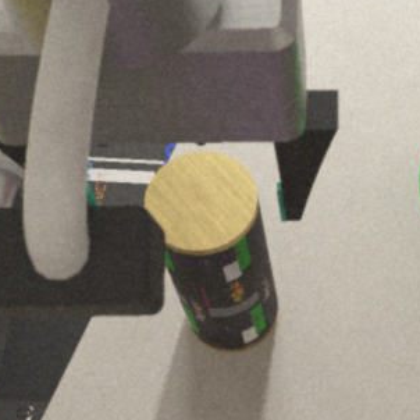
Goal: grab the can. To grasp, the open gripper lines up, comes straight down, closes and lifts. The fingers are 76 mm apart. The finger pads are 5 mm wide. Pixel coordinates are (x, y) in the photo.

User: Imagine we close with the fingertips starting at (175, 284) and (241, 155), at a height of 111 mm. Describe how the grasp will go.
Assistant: It's held firmly, and lifts cleanly.
